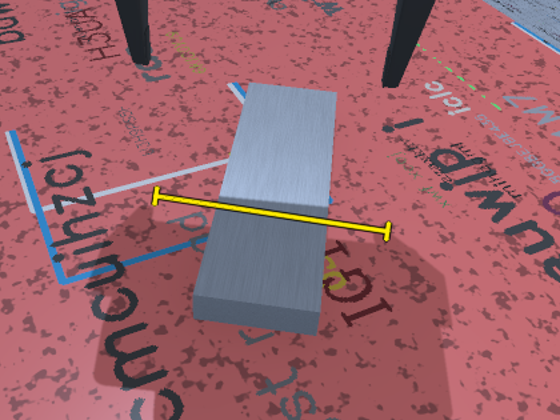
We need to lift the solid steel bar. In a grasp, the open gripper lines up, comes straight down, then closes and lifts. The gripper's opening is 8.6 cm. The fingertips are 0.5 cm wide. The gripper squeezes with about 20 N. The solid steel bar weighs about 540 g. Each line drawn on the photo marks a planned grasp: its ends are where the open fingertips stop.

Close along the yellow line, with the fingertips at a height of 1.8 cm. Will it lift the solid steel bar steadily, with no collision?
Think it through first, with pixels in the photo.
Open fingertips: [155, 196] and [387, 231]
Way in: clear.
Between the pads: nothing. They close 0.5 cm short of it.
Answer: No.
